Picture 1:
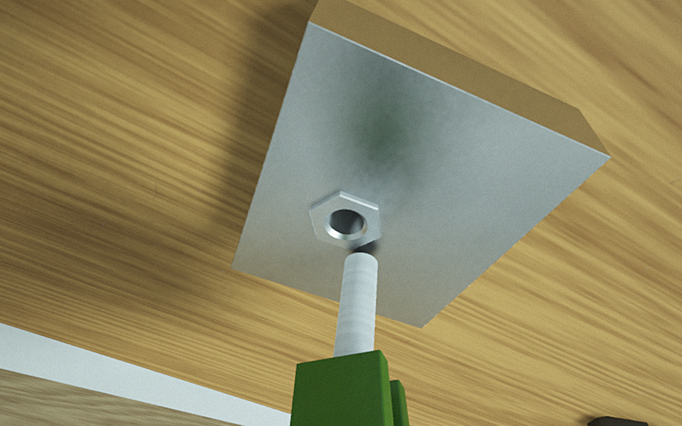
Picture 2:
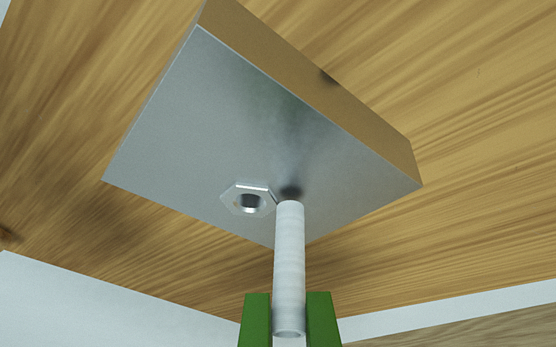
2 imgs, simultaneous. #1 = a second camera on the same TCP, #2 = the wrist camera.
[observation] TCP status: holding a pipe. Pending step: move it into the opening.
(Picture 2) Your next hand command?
Shift the pipe 17.1 mm left and 1.6 mm farther from the camera. Then guide it straight in.
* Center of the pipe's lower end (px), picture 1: (361, 263)
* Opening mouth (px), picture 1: (345, 225)
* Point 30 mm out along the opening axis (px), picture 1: (334, 304)
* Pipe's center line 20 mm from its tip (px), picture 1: (356, 314)
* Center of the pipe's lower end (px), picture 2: (290, 208)
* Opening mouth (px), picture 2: (249, 203)
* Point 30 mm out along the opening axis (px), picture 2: (240, 272)
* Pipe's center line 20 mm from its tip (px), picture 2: (289, 253)
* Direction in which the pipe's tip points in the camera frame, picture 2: [0.04, -0.77, 0.63]
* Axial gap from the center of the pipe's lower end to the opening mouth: 1.9 mm
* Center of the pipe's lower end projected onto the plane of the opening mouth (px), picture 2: (290, 204)
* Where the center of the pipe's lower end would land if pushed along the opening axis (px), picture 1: (361, 259)
